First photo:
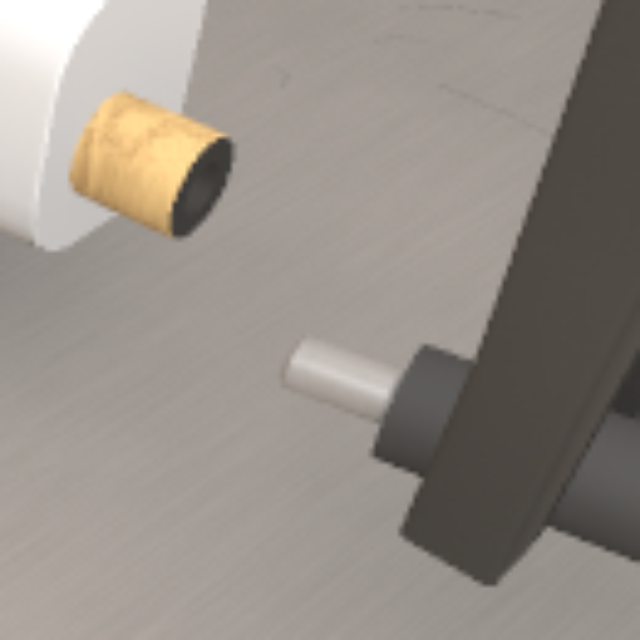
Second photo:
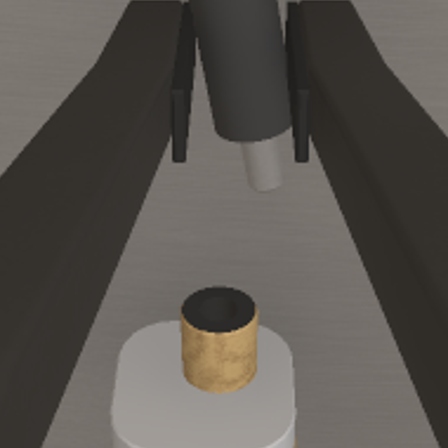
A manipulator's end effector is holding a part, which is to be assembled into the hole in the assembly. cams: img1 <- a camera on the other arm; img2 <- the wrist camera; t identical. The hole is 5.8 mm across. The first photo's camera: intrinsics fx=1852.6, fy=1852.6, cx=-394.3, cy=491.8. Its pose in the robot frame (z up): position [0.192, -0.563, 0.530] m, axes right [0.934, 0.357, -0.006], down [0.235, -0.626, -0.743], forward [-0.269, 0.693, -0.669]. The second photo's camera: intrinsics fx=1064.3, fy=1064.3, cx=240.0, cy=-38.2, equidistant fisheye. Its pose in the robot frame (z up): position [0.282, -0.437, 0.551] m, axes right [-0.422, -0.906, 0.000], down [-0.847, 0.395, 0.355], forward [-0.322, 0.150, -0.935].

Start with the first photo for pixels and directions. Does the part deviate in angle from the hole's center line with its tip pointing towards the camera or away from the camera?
Towards
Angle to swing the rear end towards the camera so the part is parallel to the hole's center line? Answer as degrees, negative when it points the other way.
8
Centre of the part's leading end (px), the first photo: [288, 358]
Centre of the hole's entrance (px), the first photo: [201, 188]
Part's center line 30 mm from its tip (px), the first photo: [605, 479]
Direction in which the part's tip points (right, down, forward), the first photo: [-0.80, -0.40, 0.44]
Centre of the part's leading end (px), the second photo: [267, 185]
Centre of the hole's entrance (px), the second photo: [218, 309]
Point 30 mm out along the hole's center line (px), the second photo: [216, 136]
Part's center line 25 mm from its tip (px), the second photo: [239, 33]
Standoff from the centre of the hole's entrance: 16.5 mm
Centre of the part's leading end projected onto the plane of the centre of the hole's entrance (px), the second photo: [265, 273]
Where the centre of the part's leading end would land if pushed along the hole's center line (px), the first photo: [145, 288]
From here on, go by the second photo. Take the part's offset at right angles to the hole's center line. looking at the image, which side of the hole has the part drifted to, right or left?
right
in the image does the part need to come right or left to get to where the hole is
left
